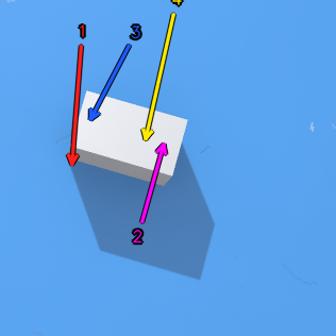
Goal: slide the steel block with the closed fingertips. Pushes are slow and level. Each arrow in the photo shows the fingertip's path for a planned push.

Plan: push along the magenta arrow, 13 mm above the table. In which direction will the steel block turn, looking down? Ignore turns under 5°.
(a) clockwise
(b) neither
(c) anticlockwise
c

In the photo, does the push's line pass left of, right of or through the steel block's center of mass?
Right of it

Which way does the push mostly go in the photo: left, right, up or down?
up
